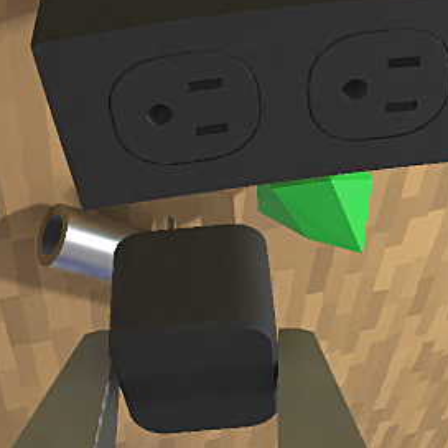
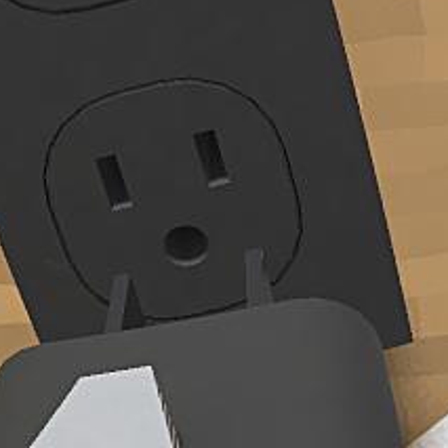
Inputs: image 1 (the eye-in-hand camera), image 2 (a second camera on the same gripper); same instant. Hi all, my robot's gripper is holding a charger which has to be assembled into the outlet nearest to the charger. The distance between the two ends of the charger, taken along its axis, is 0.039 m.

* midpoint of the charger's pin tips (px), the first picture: [193, 220]
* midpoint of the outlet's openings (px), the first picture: [185, 110]
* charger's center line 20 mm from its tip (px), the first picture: [196, 297]
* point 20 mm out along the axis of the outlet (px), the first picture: [190, 170]
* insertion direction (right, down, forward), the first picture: [-0.14, -0.79, 0.59]
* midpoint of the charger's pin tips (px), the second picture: [207, 329]
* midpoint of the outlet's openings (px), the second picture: [173, 206]
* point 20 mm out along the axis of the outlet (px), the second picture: [167, 285]
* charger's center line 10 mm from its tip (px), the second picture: [205, 391]
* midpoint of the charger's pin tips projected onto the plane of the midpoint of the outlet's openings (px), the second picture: [207, 201]
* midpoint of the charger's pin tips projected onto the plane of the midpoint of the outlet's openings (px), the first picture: [186, 126]
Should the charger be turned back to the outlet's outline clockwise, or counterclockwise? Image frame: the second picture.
counterclockwise
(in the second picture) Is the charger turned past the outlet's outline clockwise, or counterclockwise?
clockwise
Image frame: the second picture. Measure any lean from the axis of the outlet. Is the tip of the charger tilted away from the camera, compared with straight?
No
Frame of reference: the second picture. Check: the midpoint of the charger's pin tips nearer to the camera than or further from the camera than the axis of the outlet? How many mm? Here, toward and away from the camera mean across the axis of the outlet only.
nearer, 0.9 mm
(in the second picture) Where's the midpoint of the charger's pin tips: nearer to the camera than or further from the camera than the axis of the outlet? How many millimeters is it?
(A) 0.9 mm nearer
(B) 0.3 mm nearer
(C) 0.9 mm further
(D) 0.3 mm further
A
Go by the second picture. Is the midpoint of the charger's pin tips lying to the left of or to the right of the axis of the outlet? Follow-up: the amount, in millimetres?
right, 4.3 mm
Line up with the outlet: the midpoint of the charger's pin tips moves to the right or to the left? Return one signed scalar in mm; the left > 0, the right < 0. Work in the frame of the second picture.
+4.3
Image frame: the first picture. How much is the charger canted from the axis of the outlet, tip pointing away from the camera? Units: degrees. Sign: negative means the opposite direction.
+1
